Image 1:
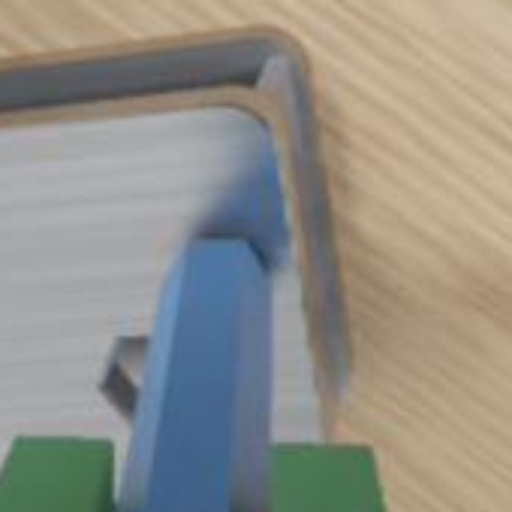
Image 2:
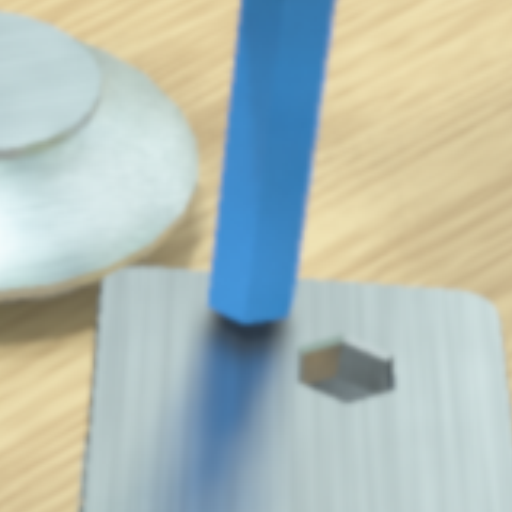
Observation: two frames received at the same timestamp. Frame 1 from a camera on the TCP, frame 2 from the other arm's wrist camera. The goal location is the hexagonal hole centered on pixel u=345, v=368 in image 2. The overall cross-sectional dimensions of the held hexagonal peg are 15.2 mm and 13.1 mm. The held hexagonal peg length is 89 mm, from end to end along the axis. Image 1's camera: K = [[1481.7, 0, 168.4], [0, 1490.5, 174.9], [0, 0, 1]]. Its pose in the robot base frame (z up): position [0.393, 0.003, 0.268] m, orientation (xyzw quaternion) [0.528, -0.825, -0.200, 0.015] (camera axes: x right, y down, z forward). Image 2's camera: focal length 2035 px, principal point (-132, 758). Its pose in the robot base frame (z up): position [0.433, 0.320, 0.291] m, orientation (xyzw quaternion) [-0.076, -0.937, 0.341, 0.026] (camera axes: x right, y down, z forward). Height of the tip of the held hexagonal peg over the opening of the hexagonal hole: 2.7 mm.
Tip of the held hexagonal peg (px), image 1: (216, 285)
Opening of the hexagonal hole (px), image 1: (154, 382)
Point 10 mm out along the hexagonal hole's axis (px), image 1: (140, 418)
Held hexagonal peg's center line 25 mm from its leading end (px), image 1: (208, 364)
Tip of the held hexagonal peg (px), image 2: (251, 300)
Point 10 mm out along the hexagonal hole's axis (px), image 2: (357, 317)
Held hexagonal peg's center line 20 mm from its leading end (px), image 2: (265, 184)
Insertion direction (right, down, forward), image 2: [0.00, 0.64, 0.77]
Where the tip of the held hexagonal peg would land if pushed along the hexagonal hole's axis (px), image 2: (249, 313)
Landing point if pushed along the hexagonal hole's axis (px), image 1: (219, 277)
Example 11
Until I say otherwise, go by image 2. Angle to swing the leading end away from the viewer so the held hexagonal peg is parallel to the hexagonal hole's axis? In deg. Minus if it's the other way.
+7
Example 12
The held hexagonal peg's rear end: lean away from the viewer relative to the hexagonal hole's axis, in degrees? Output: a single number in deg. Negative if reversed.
+7
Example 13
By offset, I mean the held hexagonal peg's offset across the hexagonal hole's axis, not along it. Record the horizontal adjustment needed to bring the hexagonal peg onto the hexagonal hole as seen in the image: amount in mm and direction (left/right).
16.6 mm right
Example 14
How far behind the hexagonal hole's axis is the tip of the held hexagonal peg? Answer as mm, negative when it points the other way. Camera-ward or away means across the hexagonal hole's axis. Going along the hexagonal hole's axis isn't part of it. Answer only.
+10.0
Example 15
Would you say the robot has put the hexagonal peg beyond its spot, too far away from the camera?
Yes
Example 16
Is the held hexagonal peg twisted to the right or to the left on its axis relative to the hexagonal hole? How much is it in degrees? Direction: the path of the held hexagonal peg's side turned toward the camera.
Left, 9 degrees
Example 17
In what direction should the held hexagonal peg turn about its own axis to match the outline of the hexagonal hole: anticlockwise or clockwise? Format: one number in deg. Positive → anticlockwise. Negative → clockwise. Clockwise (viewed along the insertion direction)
+9
